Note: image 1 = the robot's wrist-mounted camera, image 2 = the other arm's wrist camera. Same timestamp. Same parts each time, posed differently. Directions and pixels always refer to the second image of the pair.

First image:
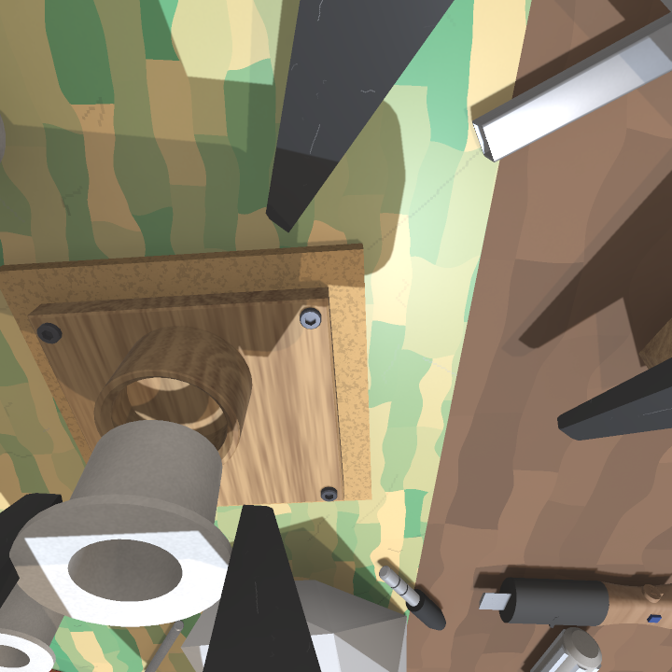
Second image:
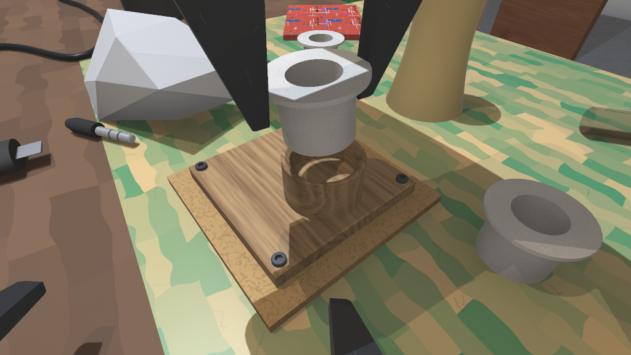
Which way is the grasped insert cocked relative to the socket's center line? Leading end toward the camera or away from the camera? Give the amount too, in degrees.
Away, 2°
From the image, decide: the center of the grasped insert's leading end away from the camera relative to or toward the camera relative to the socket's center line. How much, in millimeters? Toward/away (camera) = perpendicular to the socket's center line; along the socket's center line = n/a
Away, 1 mm

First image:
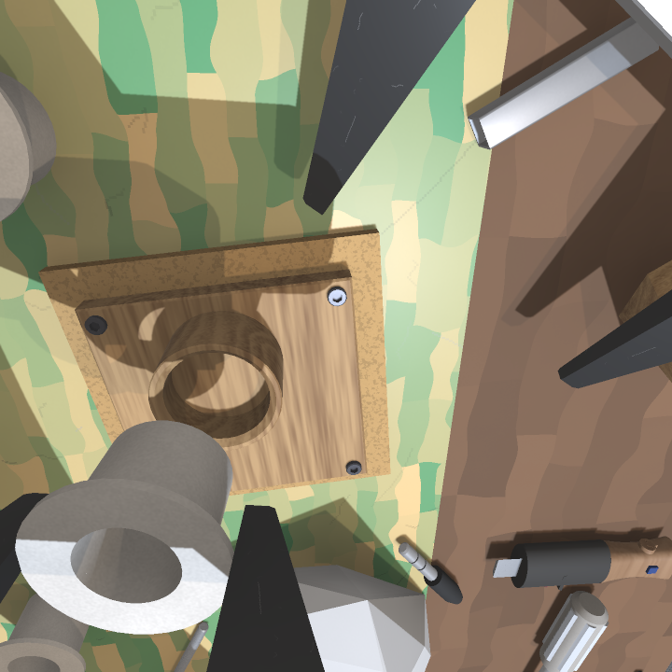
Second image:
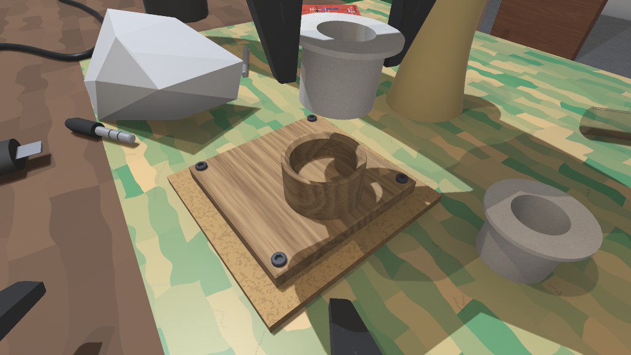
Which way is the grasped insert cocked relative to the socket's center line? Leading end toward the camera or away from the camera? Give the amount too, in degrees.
0°
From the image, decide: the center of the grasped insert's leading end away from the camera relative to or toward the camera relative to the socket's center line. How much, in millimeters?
Away, 8 mm

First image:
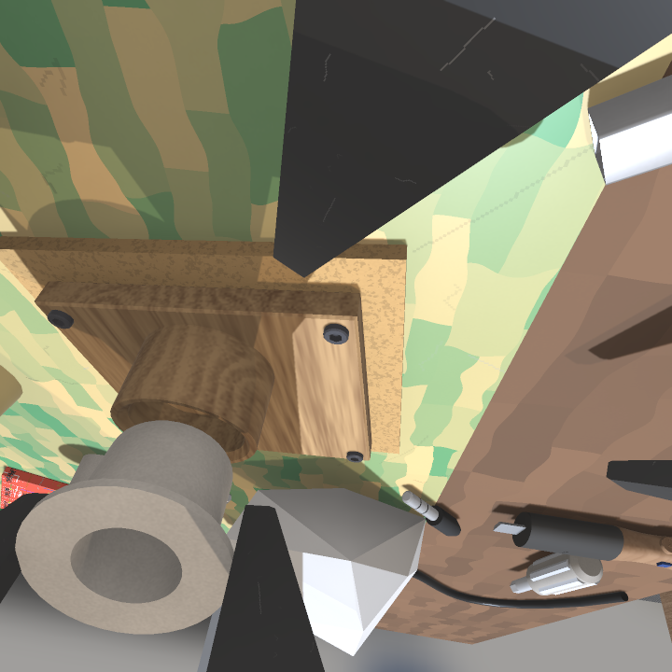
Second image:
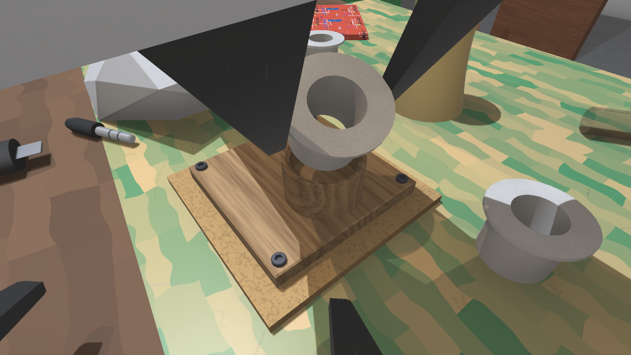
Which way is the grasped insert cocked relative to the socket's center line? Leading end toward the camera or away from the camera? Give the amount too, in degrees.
Away, 28°
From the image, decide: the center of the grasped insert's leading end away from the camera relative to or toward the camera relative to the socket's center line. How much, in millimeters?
0 mm

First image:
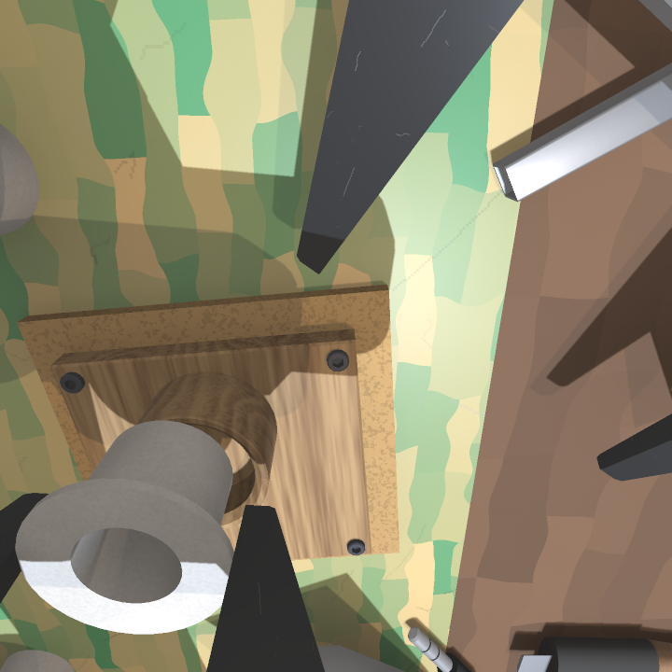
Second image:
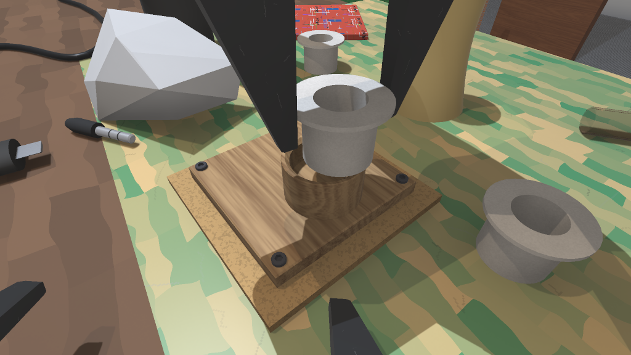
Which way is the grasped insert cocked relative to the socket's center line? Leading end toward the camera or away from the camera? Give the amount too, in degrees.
0°
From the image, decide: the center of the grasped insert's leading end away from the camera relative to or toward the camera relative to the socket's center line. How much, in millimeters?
0 mm

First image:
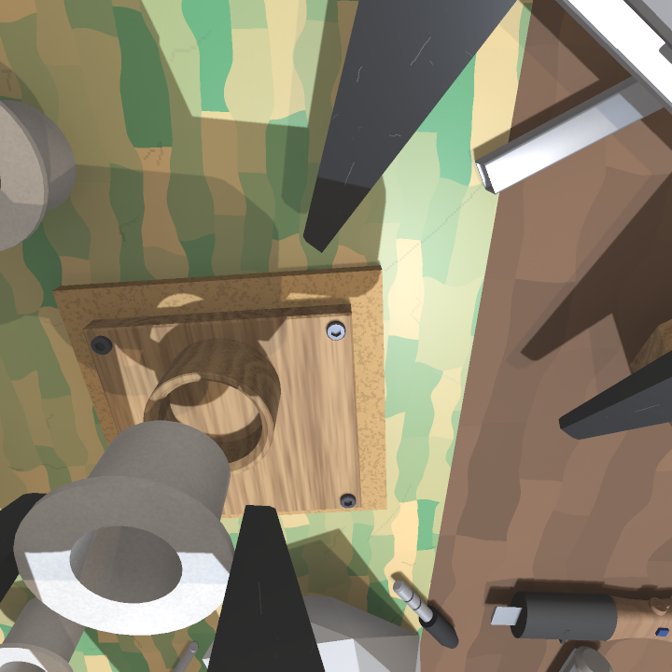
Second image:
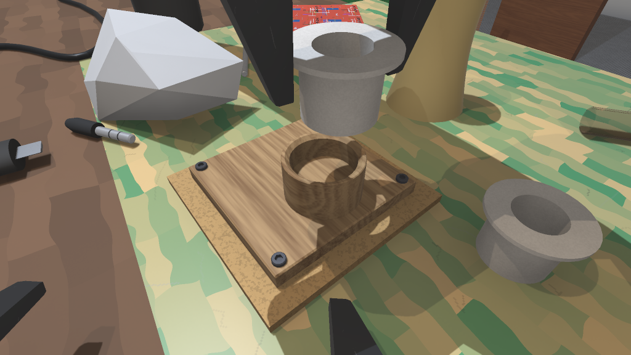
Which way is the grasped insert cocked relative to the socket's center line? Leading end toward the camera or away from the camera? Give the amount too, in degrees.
Away, 3°
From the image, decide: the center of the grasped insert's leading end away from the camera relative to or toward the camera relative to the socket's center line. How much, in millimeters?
0 mm
